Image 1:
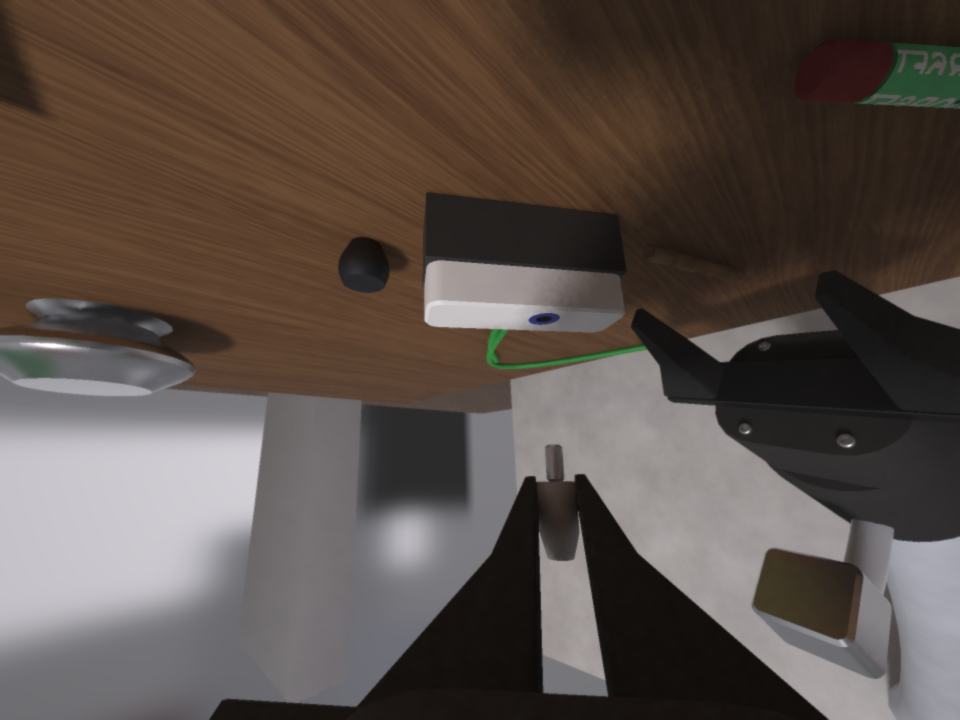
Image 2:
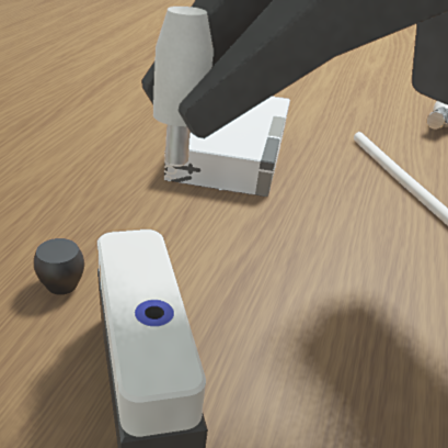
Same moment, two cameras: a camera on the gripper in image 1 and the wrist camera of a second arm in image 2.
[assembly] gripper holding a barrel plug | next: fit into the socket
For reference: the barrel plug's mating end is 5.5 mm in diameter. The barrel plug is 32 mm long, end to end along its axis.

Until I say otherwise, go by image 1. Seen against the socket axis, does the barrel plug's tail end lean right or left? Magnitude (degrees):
left, 1.1°

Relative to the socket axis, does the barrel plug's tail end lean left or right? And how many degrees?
left, 1.1°

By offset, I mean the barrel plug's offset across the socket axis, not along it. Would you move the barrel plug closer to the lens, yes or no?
No

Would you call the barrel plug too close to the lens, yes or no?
Yes

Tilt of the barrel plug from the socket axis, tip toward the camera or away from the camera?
away

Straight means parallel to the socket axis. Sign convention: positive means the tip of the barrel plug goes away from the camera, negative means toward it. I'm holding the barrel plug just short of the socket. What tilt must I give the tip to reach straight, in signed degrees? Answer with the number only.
-2.6

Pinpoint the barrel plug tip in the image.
(553, 444)

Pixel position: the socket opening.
(544, 319)

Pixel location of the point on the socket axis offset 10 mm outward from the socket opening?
(546, 345)

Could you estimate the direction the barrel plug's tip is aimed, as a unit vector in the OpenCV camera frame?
[-0.01, -0.95, 0.30]

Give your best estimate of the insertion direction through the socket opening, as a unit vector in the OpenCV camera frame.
[-0.04, -0.96, 0.26]

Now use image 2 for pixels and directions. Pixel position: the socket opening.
(154, 312)

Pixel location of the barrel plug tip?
(176, 162)

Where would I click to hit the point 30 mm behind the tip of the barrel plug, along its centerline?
(186, 21)

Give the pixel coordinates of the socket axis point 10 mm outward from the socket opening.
(154, 285)

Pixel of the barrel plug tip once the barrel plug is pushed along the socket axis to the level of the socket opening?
(170, 304)

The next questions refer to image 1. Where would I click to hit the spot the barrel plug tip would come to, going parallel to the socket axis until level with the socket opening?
(541, 313)

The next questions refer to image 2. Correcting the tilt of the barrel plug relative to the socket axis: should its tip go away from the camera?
yes

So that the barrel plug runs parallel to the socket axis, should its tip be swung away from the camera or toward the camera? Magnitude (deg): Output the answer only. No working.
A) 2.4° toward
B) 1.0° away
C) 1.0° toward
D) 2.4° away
D
